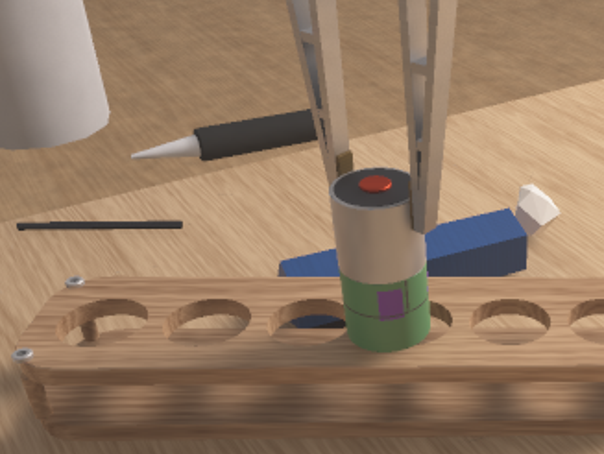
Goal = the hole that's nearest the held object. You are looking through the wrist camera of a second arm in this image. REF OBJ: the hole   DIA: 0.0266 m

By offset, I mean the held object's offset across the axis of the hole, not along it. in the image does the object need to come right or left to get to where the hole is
right
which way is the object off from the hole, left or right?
left
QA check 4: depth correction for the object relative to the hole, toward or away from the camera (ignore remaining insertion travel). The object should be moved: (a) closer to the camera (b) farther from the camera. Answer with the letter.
b
